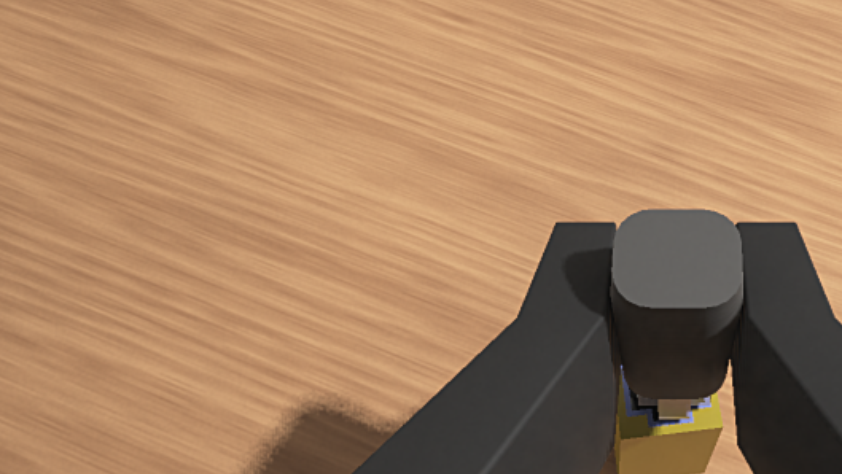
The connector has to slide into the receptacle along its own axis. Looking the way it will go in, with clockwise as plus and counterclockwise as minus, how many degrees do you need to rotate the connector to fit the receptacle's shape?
-8°

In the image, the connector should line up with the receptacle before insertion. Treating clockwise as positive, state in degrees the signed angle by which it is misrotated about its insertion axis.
+8°

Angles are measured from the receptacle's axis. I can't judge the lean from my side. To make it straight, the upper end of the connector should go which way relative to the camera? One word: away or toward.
away

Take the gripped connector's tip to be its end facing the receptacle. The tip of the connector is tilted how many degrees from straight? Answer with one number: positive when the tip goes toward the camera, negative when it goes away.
-4°

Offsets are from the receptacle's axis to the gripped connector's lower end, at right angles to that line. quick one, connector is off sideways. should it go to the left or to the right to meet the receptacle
to the left

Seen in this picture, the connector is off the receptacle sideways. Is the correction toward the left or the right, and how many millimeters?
Toward the left, 1.5 mm

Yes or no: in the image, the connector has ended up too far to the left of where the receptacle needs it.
No

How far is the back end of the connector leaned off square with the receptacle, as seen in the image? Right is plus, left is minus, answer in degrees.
-3°

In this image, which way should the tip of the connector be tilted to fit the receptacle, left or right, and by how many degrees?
Left, 3 degrees
